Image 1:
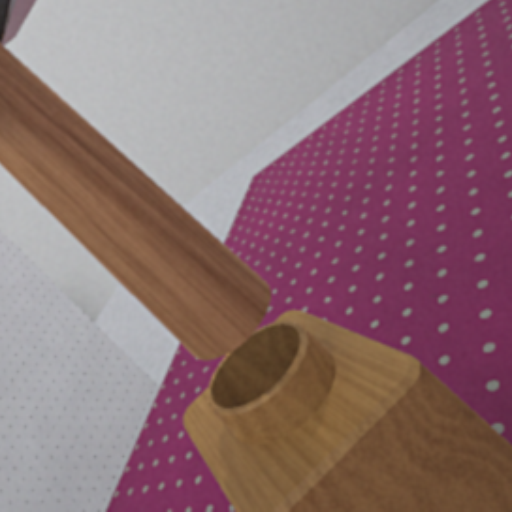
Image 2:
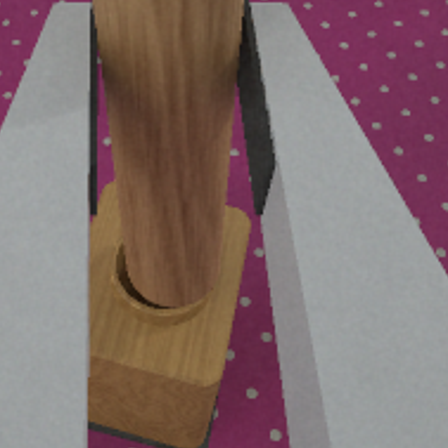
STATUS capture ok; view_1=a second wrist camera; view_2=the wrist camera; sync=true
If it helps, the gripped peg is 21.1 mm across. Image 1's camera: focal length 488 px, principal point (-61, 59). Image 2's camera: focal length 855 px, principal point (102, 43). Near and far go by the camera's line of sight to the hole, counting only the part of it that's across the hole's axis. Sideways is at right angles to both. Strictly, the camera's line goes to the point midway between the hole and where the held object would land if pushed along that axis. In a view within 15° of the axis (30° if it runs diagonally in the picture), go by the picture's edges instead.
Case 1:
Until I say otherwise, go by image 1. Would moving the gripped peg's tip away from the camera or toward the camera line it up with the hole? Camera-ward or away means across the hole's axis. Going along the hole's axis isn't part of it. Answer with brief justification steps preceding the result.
Image 1: tip at (228, 317), hole at (253, 364)
Image 2: tip at (173, 261), hole at (162, 264)
Let g be the gap along the axis, d the offset away from image 1's camera, and s the offset to the right in image 1
s ≈ 3.0 mm
In image 1 it looks 7.9 mm out along the axis: 0.93 g + 0.36 d = 7.9
In image 2 it looks 0.9 mm out along the axis: 0.47 g + 0.86 d - 0.19 s = 0.9
Solving: g = 9.9 mm, d = -3.7 mm
=> Away
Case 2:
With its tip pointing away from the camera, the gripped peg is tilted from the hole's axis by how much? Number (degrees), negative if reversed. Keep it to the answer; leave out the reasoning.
6
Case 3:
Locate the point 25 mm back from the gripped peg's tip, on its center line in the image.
(130, 225)
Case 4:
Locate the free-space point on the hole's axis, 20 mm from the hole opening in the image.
(173, 282)
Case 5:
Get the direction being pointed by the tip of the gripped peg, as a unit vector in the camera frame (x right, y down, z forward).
[0.70, 0.67, -0.26]
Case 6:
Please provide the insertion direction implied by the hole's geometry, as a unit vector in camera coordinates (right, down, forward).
[0.65, 0.68, -0.35]
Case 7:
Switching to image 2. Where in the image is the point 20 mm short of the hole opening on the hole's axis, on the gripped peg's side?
(167, 221)
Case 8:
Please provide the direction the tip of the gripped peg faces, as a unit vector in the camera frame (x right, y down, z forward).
[0.07, 0.61, 0.79]
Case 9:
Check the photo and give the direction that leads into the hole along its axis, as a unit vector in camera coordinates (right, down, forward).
[0.00, 0.67, 0.74]
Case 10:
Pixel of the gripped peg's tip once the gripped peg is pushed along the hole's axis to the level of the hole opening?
(170, 281)
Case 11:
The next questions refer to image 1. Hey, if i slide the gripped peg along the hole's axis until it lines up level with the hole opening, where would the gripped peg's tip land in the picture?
(270, 360)
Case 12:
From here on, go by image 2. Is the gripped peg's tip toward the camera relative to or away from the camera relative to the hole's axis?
Toward
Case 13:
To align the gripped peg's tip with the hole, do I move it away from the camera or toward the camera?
Away
